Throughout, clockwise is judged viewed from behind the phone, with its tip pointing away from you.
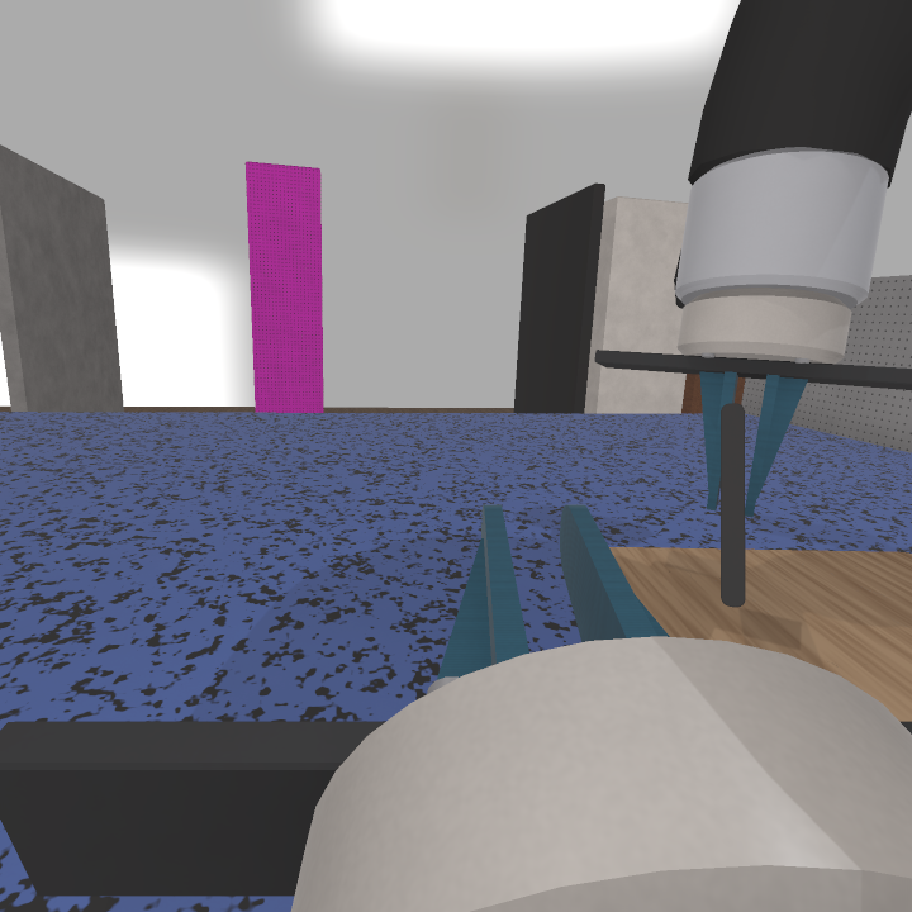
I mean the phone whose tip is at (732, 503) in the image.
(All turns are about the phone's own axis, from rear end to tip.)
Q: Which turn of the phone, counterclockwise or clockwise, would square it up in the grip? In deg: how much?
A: 8° counterclockwise

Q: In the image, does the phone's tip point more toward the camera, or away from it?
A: toward
